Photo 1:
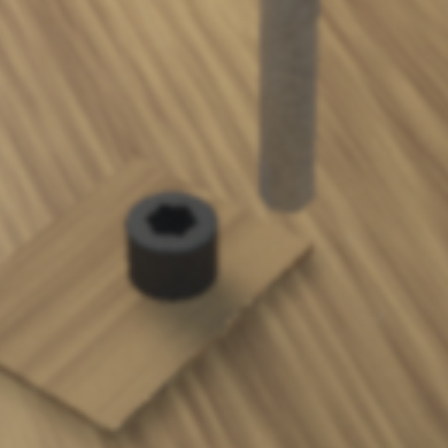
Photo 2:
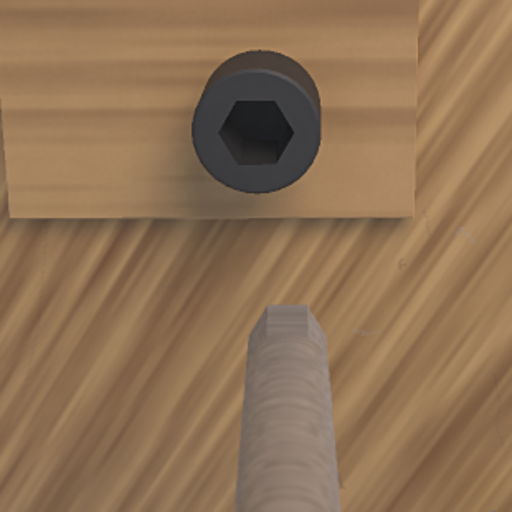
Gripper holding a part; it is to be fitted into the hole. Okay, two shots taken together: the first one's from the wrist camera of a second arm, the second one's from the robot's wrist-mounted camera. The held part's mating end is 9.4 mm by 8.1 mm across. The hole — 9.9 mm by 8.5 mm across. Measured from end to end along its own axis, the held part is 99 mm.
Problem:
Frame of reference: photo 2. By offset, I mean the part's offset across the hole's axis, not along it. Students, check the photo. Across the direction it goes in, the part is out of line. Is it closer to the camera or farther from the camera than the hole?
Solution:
Farther
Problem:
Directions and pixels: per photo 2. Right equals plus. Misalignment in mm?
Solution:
6.6 mm
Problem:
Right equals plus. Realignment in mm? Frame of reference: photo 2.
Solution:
-6.6 mm
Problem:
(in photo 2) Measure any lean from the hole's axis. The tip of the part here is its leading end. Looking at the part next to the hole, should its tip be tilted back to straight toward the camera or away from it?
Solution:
Its tip should be tilted back toward the camera.
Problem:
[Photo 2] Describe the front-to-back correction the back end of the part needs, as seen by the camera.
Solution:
Leaning away from the camera
